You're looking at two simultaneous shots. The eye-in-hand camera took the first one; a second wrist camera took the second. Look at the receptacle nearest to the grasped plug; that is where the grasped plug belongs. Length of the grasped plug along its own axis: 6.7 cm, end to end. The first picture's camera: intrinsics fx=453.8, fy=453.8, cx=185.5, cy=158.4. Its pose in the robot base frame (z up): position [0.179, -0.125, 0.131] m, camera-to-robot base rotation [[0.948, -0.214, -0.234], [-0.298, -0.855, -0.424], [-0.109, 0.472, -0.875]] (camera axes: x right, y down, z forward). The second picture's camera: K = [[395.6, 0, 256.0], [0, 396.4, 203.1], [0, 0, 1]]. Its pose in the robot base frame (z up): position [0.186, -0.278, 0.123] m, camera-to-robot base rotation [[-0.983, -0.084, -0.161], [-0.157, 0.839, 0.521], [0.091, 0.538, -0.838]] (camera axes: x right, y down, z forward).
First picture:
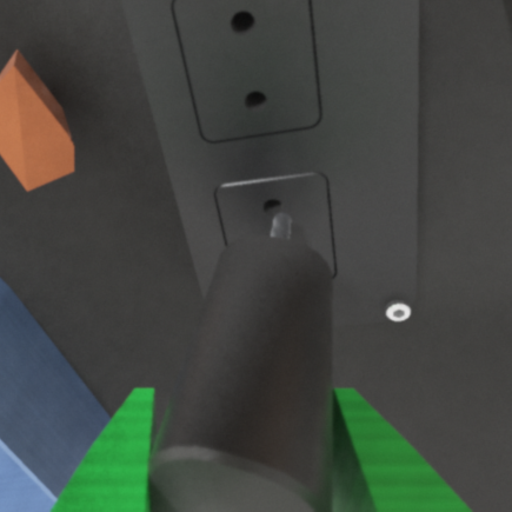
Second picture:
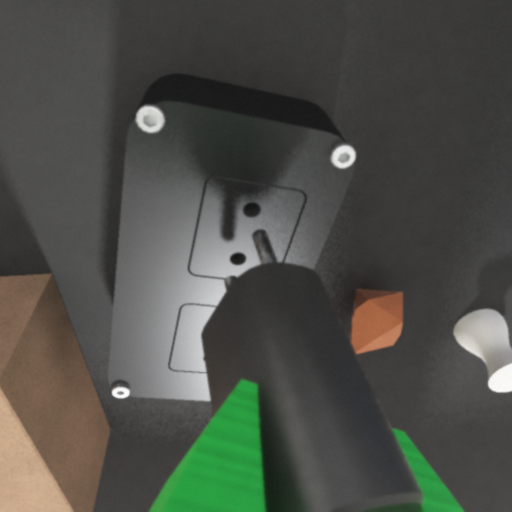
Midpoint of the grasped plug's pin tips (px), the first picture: [279, 248]
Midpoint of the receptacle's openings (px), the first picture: [277, 235]
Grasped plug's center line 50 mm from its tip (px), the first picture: [249, 425]
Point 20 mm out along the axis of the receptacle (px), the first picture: [283, 285]
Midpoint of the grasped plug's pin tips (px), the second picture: [244, 257]
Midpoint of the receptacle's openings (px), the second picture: [244, 235]
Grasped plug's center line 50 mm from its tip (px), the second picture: [297, 437]
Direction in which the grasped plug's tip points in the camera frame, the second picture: [-0.23, -0.60, 0.76]
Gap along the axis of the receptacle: 8.1 mm
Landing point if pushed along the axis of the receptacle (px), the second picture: [242, 240]
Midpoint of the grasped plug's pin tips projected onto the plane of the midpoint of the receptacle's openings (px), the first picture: [277, 229]
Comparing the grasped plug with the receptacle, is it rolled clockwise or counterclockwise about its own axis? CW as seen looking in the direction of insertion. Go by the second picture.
Clockwise
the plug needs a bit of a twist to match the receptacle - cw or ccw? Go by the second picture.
ccw
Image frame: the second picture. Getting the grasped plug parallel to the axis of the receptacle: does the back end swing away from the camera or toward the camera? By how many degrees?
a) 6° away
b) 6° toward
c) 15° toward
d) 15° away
b
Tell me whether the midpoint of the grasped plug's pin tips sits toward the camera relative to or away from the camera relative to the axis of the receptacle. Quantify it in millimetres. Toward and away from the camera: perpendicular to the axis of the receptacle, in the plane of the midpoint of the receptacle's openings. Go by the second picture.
Away, 1.8 mm
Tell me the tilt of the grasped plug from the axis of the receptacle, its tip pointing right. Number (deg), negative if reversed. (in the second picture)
-8
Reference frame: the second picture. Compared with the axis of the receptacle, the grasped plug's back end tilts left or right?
Right
